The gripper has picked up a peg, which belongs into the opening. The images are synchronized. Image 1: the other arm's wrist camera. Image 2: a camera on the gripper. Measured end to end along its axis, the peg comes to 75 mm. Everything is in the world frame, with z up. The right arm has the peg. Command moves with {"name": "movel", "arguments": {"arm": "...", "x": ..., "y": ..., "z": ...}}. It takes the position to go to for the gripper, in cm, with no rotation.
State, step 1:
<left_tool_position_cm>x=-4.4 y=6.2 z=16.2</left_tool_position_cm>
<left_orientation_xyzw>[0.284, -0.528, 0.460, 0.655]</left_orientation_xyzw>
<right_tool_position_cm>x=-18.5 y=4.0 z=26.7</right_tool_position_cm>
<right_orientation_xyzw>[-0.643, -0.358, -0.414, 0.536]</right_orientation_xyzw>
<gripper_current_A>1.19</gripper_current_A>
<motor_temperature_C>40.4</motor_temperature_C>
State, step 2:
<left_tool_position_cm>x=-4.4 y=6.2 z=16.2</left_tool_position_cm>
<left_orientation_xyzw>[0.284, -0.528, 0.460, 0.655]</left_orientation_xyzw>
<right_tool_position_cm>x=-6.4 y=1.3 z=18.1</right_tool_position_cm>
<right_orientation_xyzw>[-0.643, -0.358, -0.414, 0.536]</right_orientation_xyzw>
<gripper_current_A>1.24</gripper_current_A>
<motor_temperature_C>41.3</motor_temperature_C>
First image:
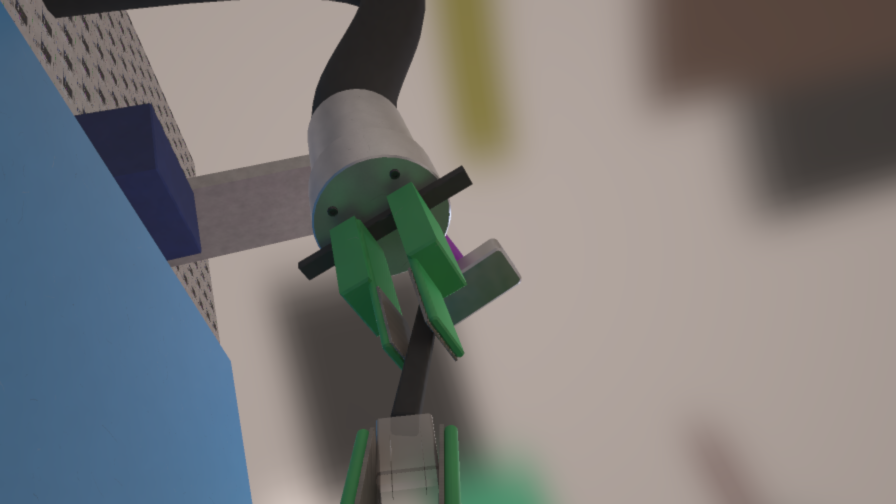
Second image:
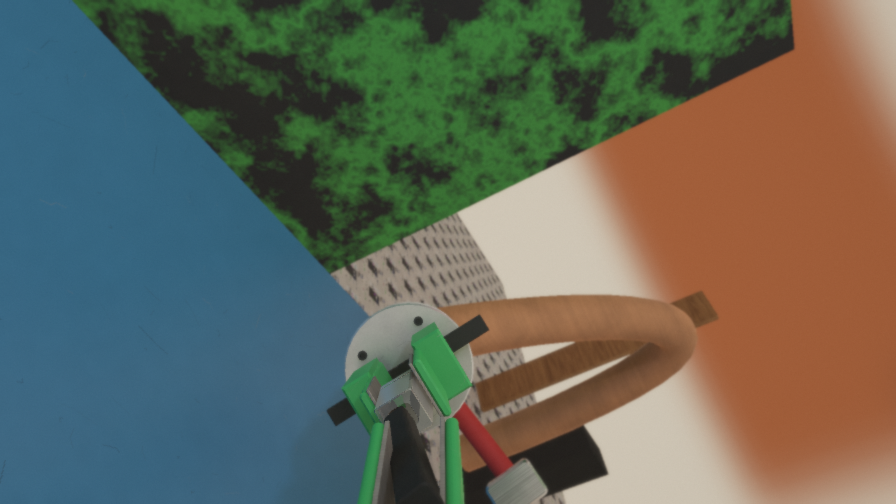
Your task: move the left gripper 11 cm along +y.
{"name": "movel", "arguments": {"arm": "left", "x": -4.4, "y": 17.2, "z": 16.2}}

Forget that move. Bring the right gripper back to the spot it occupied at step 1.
{"name": "movel", "arguments": {"arm": "right", "x": -18.5, "y": 4.0, "z": 26.7}}
